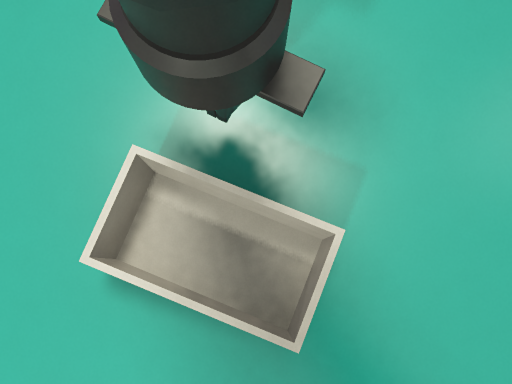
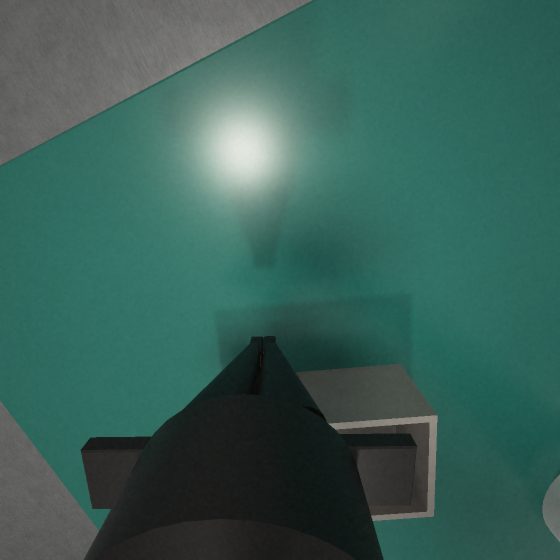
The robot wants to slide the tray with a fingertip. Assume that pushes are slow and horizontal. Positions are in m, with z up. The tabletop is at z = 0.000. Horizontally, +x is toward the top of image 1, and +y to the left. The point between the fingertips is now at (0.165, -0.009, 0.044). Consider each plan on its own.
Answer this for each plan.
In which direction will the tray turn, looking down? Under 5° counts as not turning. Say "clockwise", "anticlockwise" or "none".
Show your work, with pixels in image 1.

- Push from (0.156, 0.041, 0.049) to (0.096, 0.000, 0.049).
Center of mass: (217, 248)
Path: (132, 119) to (204, 226)
Looking along the push, its line passes 0.002 m left of the center of mass.
The fingertip meets that side 57° from head-on, so it slides along it, and the force ends up right of the center of mass.
That turns it counterclockwise.
Answer: anticlockwise

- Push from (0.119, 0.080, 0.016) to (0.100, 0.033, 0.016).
Center of mass: (217, 248)
Path: (80, 193) to (155, 223)
Looking along the push, its line passes 0.001 m right of the center of mass.
That leaves almost no lever to turn it.
Answer: none

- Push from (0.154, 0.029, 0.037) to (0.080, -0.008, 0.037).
Center of mass: (217, 248)
Path: (158, 128) to (220, 256)
The line of the push goes through the center of mass.
The fingertip meets that side 48° from head-on, so it slides along it, and the force ends up right of the center of mass.
That turns it counterclockwise.
Answer: anticlockwise

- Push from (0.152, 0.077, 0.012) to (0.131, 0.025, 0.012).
Center of mass: (217, 248)
Path: (89, 142) to (170, 175)
Looking along the push, its line passes 0.031 m left of the center of mass.
Pushing on the left turns it clockwise.
Answer: clockwise

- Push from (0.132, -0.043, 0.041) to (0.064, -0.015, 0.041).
Center of mass: (217, 248)
Path: (282, 163) to (233, 285)
Looking along the push, its line passes 0.018 m left of the center of mass.
Pushing on the left turns it clockwise.
Answer: clockwise

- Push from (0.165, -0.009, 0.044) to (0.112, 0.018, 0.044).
Center of mass: (217, 248)
Path: (222, 107) to (174, 198)
Looking along the push, its line passes 0.032 m right of the center of mass.
Pushing on the right turns it counterclockwise.
Answer: anticlockwise

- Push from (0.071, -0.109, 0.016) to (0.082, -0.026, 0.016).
Center of mass: (217, 248)
Path: (389, 272) to (252, 253)
The line of the push goes through the center of mass.
That leaves almost no lever to turn it.
Answer: none

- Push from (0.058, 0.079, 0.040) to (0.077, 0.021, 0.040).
Center of mass: (217, 248)
Path: (60, 296) to (167, 262)
The line of the push goes through the center of mass.
The fingertip meets that side 50° from head-on, so it slides along it, and the force ends up left of the center of mass.
That turns it clockwise.
Answer: clockwise
